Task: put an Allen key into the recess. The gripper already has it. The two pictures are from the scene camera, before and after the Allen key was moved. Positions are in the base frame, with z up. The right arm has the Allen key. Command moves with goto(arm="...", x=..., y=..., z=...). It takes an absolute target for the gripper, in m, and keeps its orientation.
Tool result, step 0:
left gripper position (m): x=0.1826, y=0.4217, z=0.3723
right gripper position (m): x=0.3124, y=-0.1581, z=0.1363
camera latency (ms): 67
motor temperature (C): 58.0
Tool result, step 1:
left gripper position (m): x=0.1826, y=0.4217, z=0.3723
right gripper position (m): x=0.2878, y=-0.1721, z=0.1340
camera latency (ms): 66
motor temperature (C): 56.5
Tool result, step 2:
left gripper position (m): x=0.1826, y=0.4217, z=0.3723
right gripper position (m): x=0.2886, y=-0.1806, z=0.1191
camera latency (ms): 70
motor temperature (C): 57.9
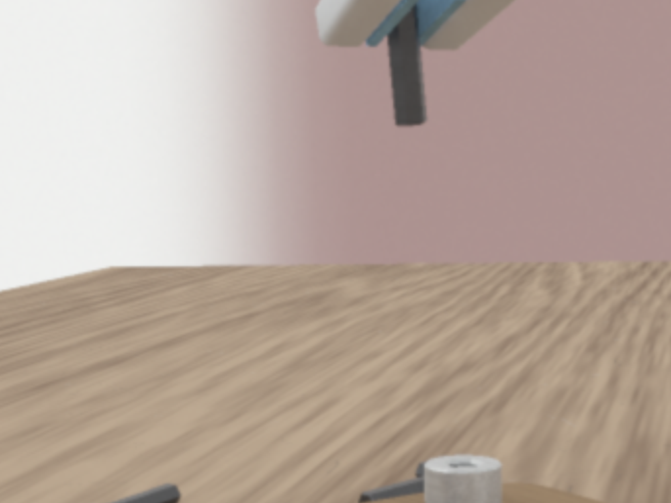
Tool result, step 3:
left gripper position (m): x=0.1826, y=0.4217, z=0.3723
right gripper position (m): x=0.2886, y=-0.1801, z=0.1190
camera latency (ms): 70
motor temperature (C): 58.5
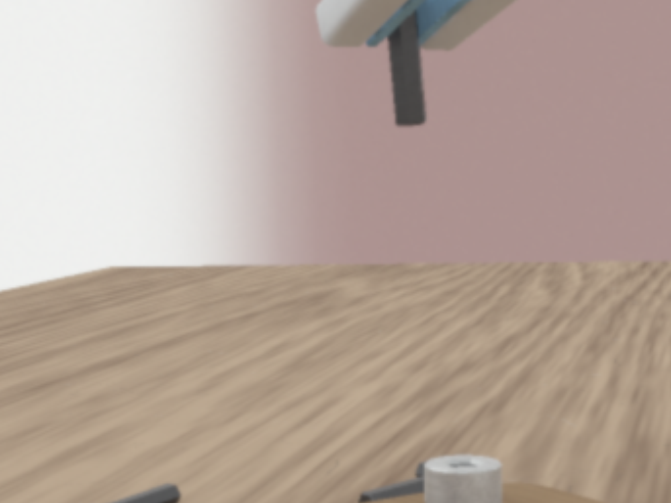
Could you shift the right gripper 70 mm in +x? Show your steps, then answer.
Now at x=0.2886, y=-0.1801, z=0.1190
Move by x=0.0700, y=0.0000, z=0.0000
x: 0.2886 + 0.0700 = 0.3586
y: -0.1801 + 0.0000 = -0.1801
z: 0.1190 + 0.0000 = 0.1190
Answer: goto(arm="right", x=0.3586, y=-0.1801, z=0.1190)
